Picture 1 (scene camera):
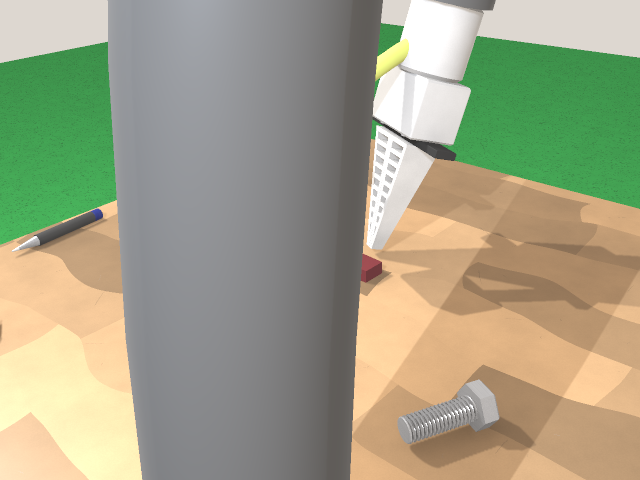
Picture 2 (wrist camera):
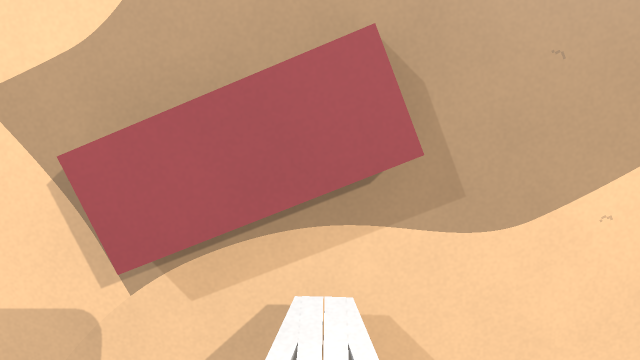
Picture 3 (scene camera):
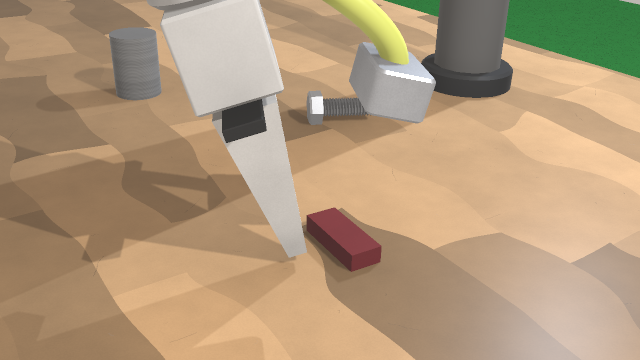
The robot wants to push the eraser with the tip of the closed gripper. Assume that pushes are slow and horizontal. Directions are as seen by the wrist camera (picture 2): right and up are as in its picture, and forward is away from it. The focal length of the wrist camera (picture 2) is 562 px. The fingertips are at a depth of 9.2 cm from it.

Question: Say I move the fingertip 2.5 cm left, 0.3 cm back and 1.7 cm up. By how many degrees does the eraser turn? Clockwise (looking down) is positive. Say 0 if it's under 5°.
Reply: 20
